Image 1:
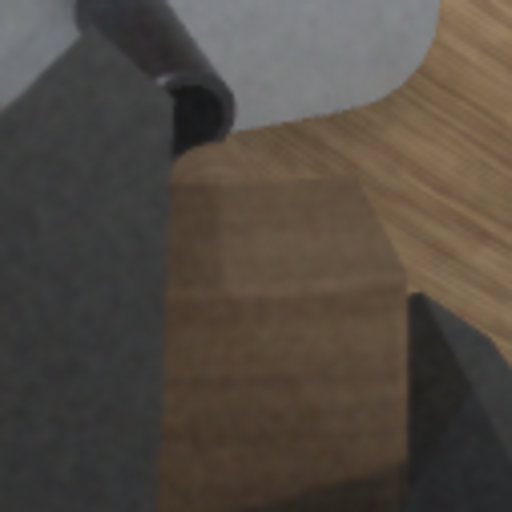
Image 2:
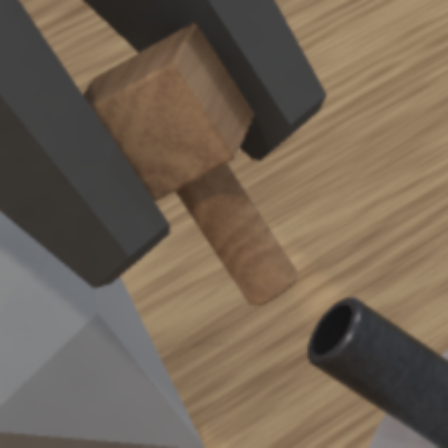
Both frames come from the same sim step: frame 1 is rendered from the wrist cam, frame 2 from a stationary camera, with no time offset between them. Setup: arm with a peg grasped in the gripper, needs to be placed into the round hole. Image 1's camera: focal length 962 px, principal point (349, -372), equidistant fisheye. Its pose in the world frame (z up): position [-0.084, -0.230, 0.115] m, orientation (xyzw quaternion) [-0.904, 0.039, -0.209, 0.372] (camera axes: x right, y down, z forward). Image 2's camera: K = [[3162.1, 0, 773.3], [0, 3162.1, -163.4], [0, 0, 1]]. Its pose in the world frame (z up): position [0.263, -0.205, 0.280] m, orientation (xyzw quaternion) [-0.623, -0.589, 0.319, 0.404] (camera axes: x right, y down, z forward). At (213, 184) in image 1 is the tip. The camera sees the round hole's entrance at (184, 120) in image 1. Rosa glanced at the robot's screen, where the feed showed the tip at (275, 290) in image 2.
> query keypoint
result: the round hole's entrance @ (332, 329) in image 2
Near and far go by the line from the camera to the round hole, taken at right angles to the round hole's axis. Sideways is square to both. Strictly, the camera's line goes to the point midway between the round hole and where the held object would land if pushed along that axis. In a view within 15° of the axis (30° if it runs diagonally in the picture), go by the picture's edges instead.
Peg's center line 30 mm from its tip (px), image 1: (238, 387)
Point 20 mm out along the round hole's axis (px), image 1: (275, 261)
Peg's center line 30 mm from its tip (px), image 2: (146, 93)
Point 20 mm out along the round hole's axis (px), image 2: (211, 249)
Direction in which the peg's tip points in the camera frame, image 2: [0.49, 0.84, 0.23]
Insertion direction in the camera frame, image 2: [0.68, 0.57, 0.46]
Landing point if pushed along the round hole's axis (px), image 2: (330, 327)
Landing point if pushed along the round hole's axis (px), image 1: (176, 124)
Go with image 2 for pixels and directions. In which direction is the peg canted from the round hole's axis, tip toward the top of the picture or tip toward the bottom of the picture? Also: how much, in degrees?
Down, 21.8°
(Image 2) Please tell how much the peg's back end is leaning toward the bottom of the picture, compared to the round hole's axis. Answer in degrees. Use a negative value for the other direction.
-21.8
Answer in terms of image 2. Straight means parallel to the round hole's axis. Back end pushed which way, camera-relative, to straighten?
Toward the camera.
